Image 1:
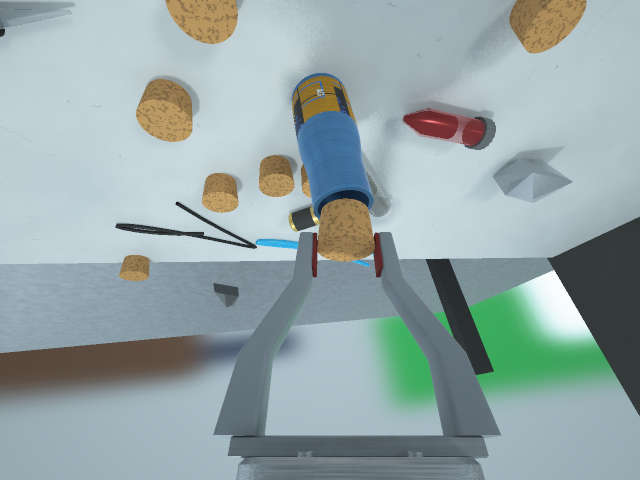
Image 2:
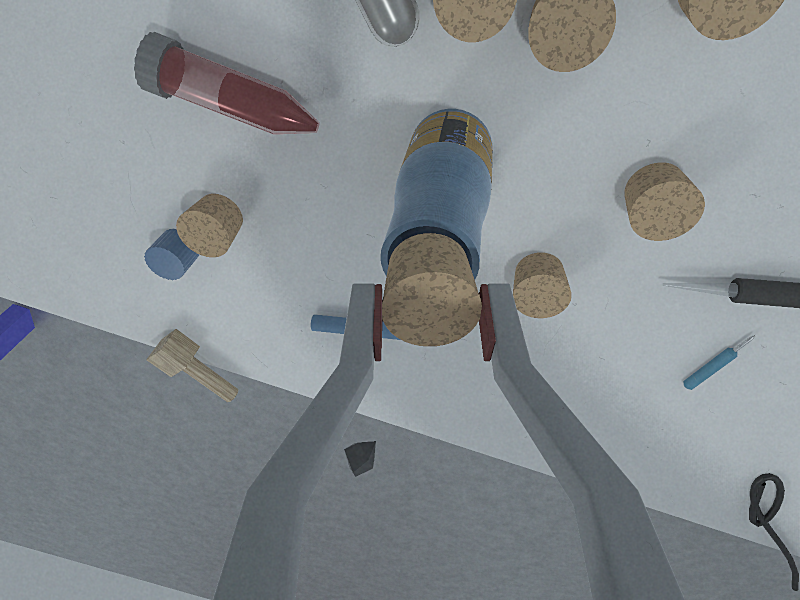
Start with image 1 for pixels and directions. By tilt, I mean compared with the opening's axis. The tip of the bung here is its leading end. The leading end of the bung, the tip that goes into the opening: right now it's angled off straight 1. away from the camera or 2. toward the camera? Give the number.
1
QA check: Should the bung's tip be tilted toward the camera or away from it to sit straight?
The tip should be tilted 1.9° toward the camera.
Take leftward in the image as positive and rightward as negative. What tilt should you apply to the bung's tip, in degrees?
8.9°
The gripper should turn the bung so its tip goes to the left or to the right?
So the tip goes to the left.
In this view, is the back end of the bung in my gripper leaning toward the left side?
Yes
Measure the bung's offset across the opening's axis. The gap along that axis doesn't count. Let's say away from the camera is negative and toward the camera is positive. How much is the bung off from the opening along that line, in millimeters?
-1 mm
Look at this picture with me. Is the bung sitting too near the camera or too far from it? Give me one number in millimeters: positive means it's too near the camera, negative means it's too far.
-1 mm
